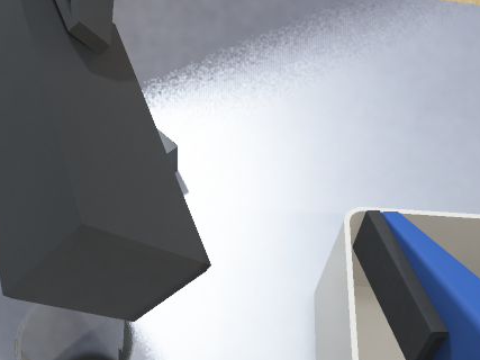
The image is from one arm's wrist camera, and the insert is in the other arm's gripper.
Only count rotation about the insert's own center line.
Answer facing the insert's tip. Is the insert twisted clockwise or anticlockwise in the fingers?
Anticlockwise
